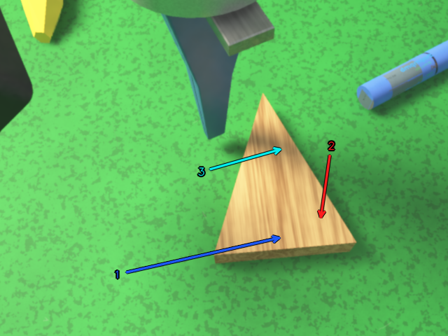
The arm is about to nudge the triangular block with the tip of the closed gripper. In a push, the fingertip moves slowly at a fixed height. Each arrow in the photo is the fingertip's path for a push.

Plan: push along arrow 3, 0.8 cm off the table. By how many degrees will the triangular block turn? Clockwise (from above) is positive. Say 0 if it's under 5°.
28
